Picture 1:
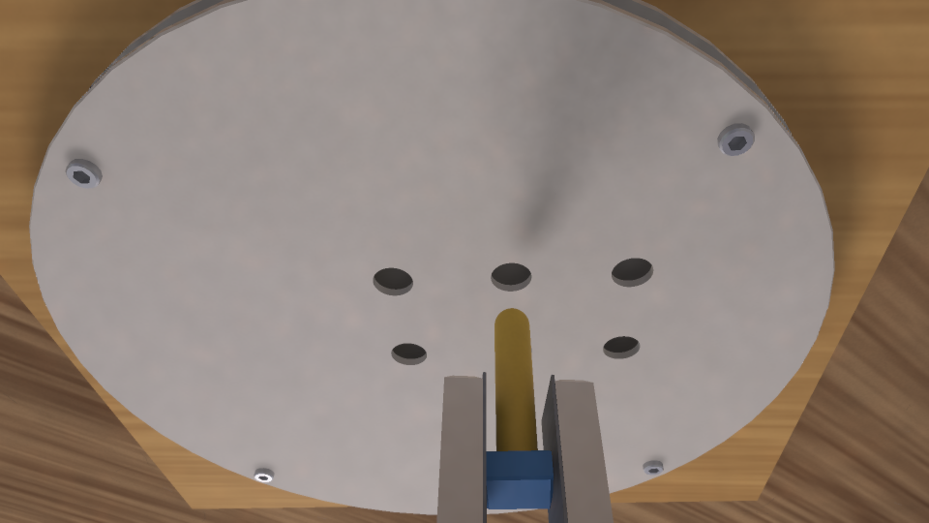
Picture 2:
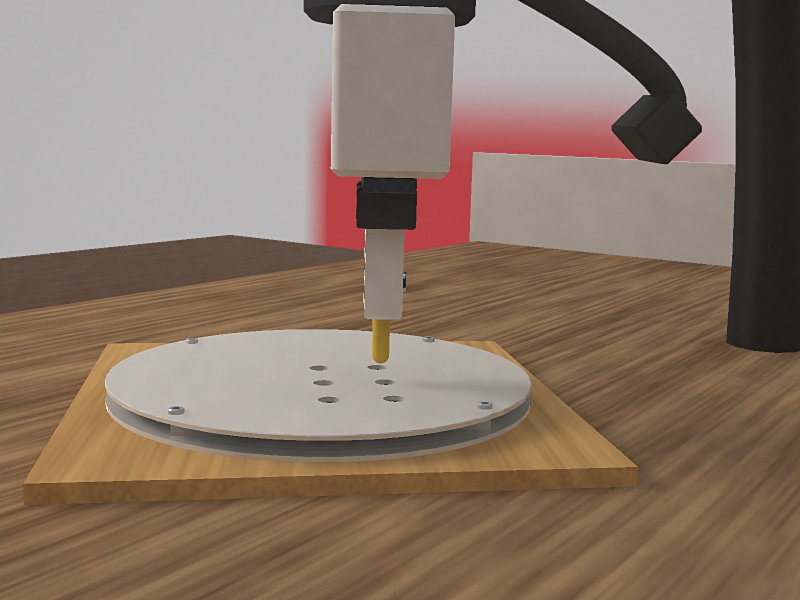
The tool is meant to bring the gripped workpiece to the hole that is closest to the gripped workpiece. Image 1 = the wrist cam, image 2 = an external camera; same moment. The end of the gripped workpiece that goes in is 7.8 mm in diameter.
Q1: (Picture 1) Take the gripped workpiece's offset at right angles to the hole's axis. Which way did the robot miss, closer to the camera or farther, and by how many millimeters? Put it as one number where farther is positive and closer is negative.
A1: +2.4 mm
